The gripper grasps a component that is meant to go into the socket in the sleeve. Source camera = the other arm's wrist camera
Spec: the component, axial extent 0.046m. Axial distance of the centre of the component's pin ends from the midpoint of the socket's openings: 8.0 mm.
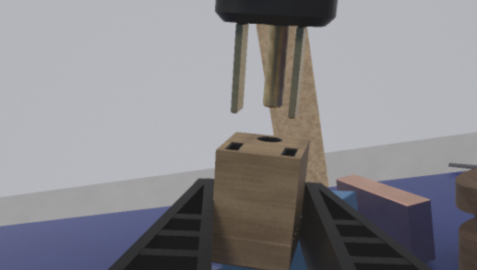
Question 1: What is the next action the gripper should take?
It's lined up and straight, so slide it straight in.
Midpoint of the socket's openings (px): (265, 144)
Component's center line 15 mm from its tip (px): (274, 42)
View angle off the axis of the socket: 77 degrees
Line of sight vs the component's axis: 81 degrees
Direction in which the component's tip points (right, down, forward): [-0.05, 0.93, 0.35]
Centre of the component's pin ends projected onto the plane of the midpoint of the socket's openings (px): (265, 144)
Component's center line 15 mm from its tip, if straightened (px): (274, 42)
